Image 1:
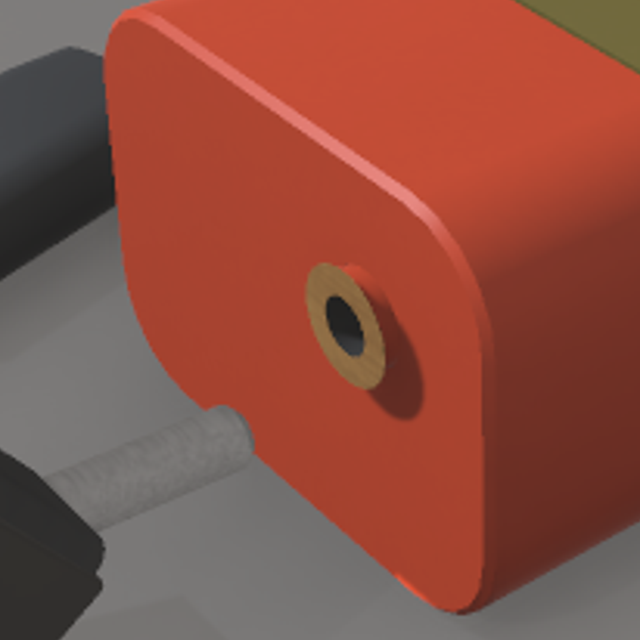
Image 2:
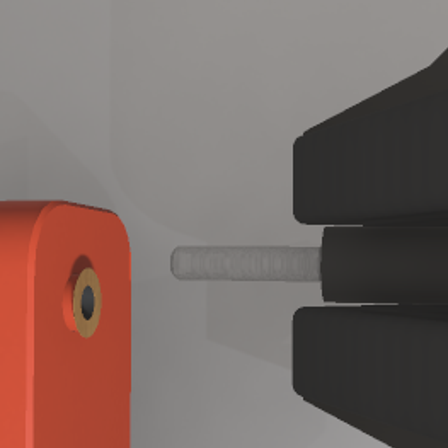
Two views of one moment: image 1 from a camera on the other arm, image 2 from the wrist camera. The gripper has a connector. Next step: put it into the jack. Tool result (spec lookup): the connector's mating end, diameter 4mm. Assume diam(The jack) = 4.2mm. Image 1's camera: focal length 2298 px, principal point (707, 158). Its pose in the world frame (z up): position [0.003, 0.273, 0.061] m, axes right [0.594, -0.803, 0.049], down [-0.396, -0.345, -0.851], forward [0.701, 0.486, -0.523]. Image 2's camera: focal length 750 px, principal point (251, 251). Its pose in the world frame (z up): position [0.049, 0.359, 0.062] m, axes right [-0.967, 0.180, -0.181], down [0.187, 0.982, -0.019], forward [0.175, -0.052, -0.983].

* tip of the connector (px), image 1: (241, 433)
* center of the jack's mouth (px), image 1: (345, 326)
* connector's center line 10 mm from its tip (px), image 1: (85, 498)
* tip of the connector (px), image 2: (173, 262)
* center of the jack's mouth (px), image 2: (87, 302)
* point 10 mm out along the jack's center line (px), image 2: (167, 303)
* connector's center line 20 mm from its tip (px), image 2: (343, 264)
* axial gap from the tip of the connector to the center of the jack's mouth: 10.7 mm
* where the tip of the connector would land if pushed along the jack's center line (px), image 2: (88, 262)
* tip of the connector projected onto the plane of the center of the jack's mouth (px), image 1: (391, 363)
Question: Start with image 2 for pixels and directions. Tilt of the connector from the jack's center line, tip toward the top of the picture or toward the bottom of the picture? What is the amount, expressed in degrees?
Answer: up, 0.5°
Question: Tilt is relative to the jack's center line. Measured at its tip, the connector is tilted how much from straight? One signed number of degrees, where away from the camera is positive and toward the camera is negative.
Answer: +2.1°
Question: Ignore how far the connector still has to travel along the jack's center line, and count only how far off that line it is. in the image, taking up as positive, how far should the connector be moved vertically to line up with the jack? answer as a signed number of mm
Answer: -4.9 mm
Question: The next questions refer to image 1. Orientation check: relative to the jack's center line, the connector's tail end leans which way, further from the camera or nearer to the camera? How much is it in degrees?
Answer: nearer, 1.0°
